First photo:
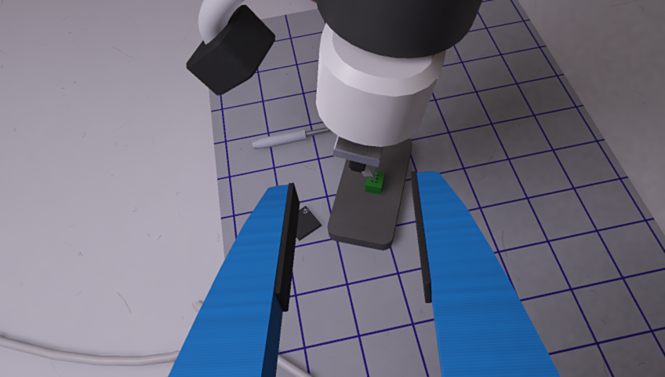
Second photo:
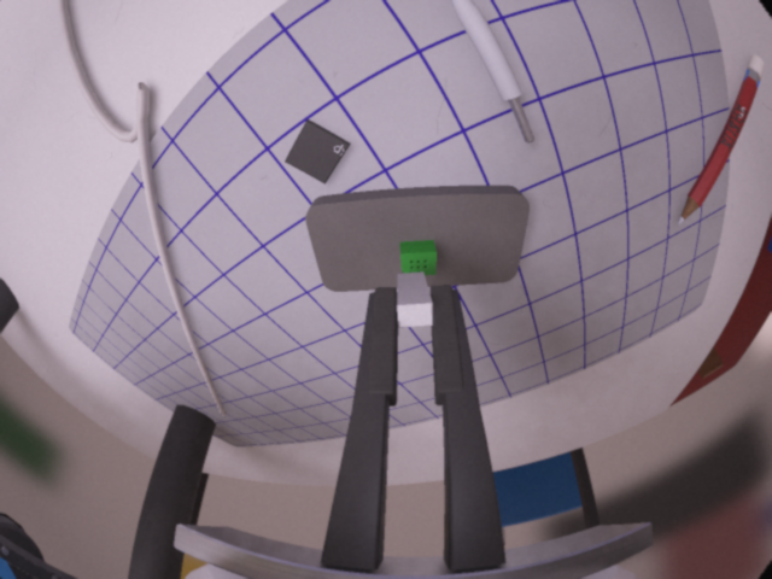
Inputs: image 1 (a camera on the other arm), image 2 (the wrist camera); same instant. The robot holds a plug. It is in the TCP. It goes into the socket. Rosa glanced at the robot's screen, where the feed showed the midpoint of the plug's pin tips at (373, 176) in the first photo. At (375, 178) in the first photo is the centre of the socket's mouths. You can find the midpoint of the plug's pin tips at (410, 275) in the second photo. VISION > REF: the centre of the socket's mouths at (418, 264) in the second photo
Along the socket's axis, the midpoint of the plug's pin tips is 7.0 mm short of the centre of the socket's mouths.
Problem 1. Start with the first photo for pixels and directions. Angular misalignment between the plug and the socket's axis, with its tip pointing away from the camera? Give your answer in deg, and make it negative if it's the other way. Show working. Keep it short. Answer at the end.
Tip at (373, 176)
10 mm back along its center line: (367, 167)
If it were straight, that would be at (373, 168)
The difference has a component of 1.1 px further from the camera
At about 1.34 px/mm, that's 1.1 / 1.34 = 0.8 mm
Its rear end leans asin(0.8 / 10) = 5° that way, so its tip points nearer to the camera
Answer: -5

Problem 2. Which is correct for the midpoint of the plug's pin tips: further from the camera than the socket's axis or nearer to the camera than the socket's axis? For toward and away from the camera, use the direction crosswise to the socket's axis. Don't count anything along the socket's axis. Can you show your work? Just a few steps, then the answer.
The first photo: tip at (373, 176), socket at (375, 178)
The second photo: tip at (410, 275), socket at (418, 264)
Let g be the gap along the axis, d the offset away from the first photo's camera, and s the offset to the right in the first photo
s ≈ -1.2 mm
In the first photo it looks 0.9 mm out along the axis: 0.54 g + 0.84 d = 0.9
In the second photo it looks 3.5 mm out along the axis: 0.59 g - 0.09 d + 0.8 s = 3.5
Solving: g = 7.0 mm, d = -3.4 mm
Answer: nearer

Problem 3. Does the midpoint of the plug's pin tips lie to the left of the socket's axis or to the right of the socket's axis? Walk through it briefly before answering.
Tip at (373, 176), socket at (375, 178)
Gap along the axis ≈ 7.0 mm
Pushed straight in, it lands at (373, 182)
Its miss has a component of 1.8 px to the left
Scale that way ≈ 1.54 px/mm
Offset = 1.8 / 1.54 = 1.2 mm
Answer: left

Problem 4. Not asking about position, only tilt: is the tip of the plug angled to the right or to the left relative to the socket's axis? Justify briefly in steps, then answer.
Tip at (373, 176)
10 mm back along its center line: (367, 167)
If it were straight, that would be at (373, 168)
The difference has a component of 5.6 px to the left
At about 1.61 px/mm, that's 5.6 / 1.61 = 3.5 mm
Its rear end leans asin(3.5 / 10) = 20° that way, so its tip points to the right
Answer: right
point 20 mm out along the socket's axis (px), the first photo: (375, 160)
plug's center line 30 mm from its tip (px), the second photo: (414, 310)
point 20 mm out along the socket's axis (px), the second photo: (422, 301)
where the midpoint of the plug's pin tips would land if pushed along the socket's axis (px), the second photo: (409, 264)

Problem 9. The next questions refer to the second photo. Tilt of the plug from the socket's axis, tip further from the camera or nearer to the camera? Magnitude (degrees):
further, 21°
